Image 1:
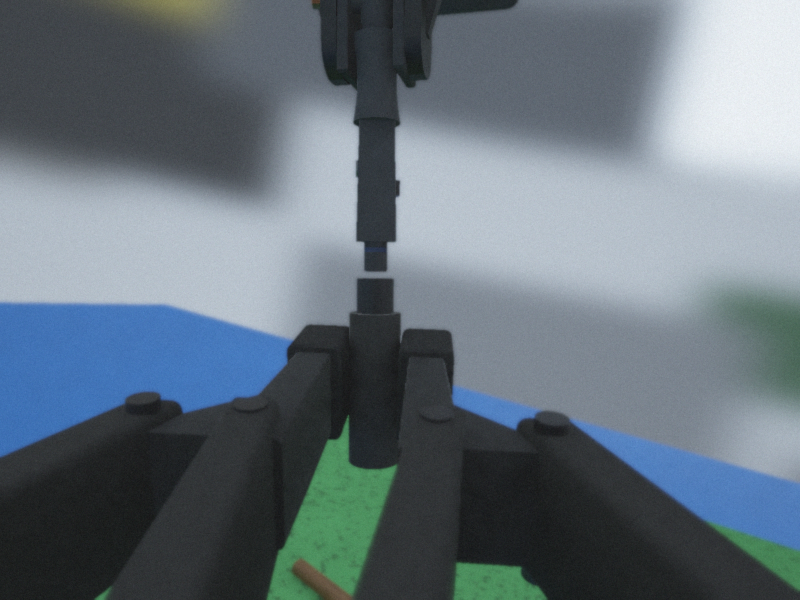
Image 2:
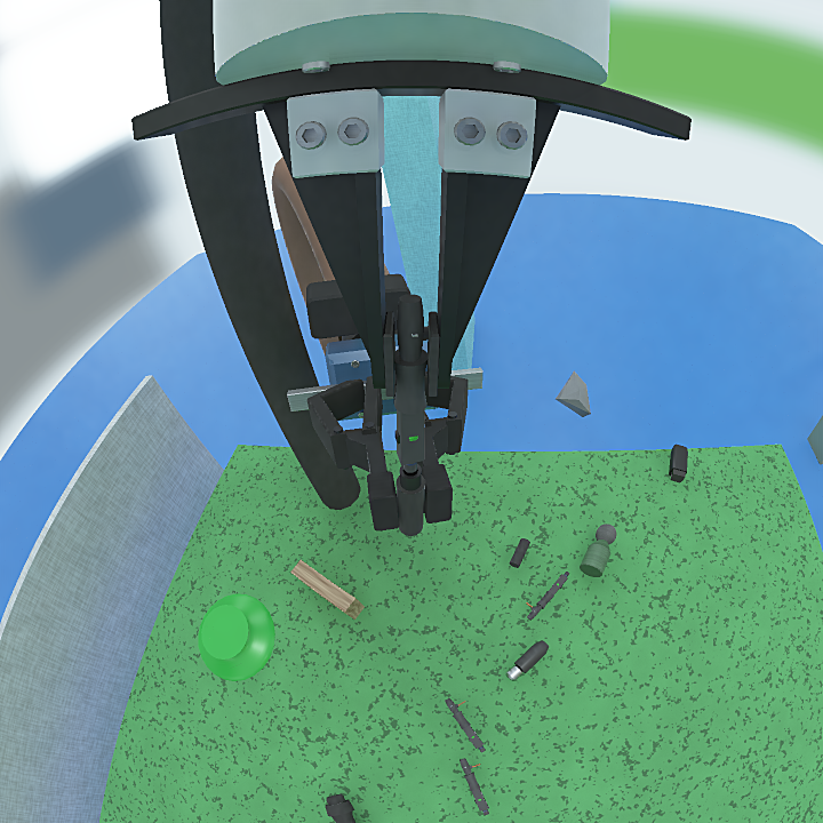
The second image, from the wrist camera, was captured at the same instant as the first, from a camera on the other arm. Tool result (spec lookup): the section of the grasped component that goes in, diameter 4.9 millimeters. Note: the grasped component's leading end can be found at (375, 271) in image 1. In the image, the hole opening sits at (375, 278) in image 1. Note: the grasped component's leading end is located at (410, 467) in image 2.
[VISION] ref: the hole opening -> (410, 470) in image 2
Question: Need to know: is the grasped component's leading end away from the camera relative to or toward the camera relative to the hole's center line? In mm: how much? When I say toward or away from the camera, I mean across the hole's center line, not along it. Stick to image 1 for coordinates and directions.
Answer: 0 mm
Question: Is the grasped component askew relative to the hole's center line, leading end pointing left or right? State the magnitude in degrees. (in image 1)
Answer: 0°
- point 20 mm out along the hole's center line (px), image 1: (376, 182)
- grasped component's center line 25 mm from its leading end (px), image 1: (376, 150)
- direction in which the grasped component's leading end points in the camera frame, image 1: [-0.01, 1.00, 0.07]
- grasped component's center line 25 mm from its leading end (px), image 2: (410, 416)
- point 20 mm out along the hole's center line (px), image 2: (410, 431)
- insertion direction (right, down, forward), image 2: [0.00, 0.74, 0.67]
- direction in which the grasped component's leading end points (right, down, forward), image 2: [0.00, 0.74, 0.67]
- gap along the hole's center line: 1 mm
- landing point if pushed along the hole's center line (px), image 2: (410, 470)
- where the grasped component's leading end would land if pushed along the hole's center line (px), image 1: (375, 278)
